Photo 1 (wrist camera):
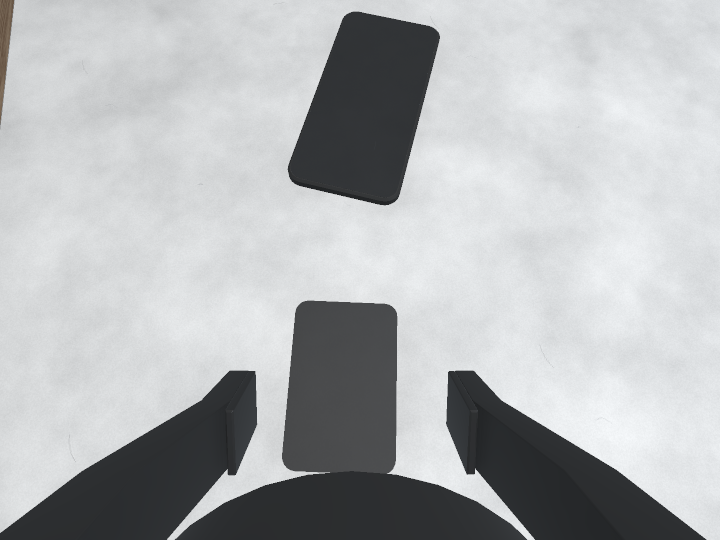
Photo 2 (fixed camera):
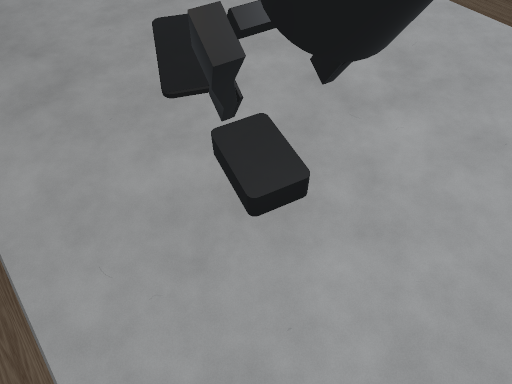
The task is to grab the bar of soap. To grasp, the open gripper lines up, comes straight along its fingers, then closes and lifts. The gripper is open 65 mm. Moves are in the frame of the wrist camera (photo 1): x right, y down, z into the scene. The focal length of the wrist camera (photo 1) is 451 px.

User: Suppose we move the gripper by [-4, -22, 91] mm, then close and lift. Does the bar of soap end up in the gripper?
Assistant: Yes.

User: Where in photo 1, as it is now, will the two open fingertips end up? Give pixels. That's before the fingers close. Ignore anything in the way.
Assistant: [288, 308] and [408, 309]
